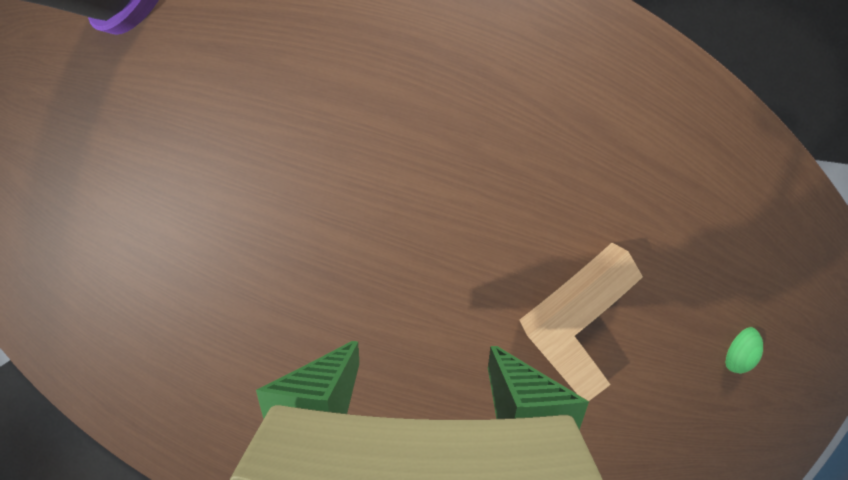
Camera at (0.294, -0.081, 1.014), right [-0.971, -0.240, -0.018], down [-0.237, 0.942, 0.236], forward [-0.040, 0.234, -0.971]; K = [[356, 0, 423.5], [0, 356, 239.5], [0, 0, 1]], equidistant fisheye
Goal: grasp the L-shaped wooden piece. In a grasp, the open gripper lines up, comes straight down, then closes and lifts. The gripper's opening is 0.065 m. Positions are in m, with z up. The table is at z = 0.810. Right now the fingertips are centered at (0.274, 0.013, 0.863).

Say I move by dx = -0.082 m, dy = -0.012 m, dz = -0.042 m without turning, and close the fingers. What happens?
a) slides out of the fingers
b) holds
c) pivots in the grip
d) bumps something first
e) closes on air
b

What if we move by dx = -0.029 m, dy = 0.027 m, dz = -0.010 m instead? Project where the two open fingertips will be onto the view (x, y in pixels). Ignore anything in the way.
(405, 393) and (519, 393)

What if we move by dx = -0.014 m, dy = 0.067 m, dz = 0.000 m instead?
(365, 445) and (474, 449)

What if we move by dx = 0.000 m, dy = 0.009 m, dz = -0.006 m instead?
(358, 360) and (482, 365)

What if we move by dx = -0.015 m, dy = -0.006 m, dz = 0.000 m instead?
(390, 351) and (520, 353)

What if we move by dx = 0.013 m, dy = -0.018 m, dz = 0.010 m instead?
(334, 326) and (478, 332)

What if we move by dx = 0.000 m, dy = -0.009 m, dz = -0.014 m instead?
(366, 324) and (490, 328)

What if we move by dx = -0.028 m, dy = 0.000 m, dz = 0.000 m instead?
(414, 365) and (539, 365)
